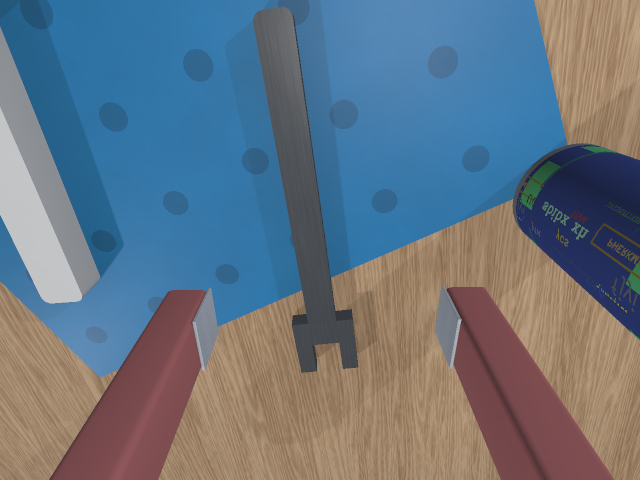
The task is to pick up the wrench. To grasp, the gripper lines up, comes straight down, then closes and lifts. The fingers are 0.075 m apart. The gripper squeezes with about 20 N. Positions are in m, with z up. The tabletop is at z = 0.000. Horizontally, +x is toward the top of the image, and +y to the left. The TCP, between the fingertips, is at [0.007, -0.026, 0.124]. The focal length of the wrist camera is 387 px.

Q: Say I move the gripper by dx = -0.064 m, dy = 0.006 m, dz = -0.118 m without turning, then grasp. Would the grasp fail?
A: No.

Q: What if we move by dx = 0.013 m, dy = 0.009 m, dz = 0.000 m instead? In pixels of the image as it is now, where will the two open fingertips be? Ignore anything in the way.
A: [184, 279] and [416, 276]

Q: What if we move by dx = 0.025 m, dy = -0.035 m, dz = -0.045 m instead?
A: [319, 195] and [503, 192]
